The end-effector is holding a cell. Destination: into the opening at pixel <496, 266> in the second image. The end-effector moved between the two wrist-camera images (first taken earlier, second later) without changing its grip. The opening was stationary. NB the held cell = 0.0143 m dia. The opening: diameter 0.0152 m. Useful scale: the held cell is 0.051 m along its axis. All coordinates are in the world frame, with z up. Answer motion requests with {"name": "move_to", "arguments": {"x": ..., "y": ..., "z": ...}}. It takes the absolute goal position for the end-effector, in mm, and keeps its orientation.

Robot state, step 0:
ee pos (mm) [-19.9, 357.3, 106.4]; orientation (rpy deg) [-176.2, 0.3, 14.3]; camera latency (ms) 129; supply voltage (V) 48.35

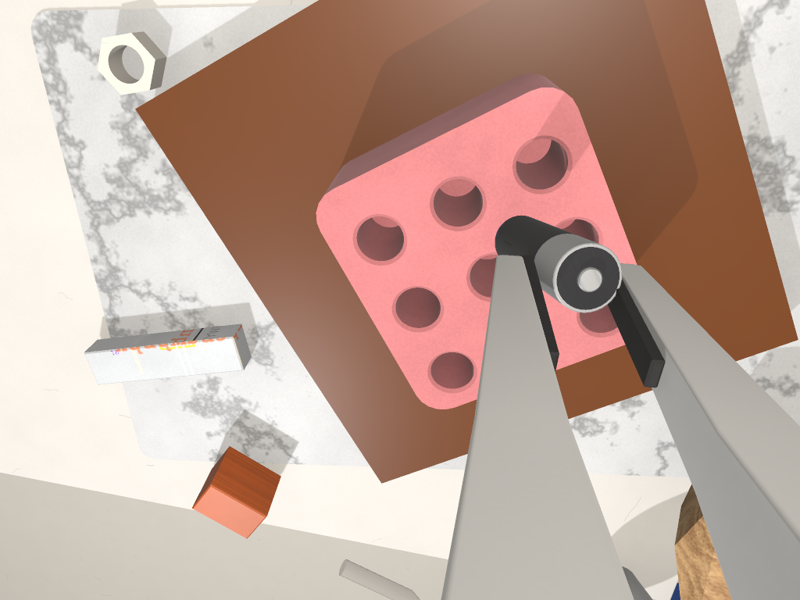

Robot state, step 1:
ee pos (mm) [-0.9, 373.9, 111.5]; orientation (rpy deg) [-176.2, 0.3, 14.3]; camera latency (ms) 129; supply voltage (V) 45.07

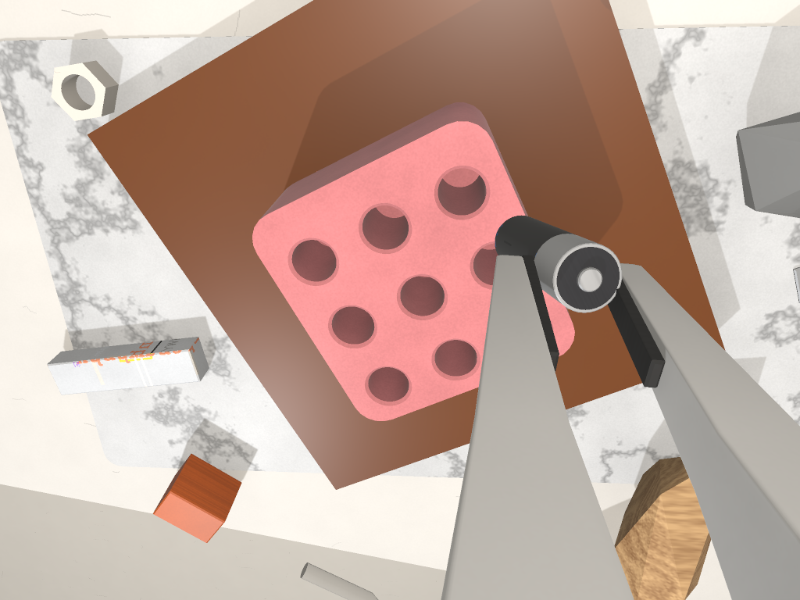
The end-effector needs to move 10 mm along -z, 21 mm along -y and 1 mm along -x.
{"name": "move_to", "arguments": {"x": -1.9, "y": 352.9, "z": 101.5}}

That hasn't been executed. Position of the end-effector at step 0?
[-19.9, 357.3, 106.4]

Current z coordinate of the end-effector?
111.5 mm
